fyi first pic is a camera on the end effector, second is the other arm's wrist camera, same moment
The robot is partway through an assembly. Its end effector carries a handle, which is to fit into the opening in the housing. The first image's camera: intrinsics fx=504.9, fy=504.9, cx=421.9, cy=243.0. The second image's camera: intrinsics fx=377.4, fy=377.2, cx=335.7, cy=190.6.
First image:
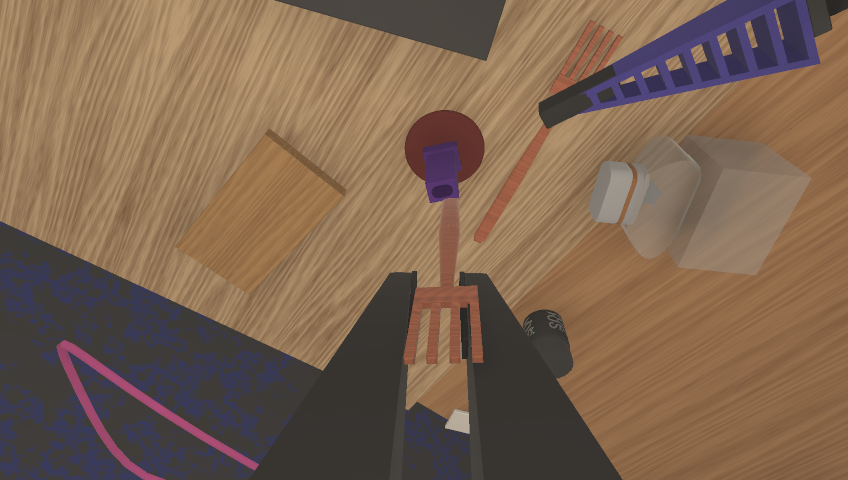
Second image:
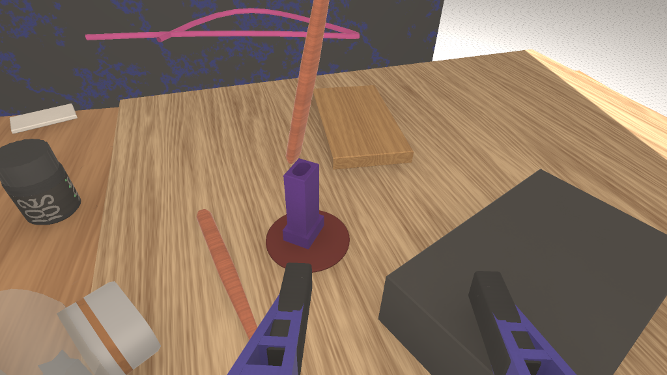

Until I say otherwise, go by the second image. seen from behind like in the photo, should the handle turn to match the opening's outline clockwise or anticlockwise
anticlockwise

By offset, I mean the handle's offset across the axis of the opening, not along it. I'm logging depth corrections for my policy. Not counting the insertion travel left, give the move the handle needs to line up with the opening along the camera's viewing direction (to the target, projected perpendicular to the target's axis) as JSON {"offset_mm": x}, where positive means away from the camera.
{"offset_mm": 2}

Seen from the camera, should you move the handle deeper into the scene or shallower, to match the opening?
Deeper

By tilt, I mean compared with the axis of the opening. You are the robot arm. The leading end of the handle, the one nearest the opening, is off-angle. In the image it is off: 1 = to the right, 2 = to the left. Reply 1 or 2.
2

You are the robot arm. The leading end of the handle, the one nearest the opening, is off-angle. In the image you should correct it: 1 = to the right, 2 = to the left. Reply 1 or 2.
1

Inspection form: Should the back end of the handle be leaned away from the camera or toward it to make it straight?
The back end should be leaned 7° away from the camera.

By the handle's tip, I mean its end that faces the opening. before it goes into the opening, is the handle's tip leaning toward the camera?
no

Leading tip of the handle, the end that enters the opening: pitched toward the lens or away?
Away

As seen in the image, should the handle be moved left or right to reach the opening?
Right

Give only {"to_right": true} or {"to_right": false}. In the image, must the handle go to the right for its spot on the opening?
{"to_right": true}

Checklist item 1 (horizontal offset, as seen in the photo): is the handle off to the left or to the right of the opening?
Left
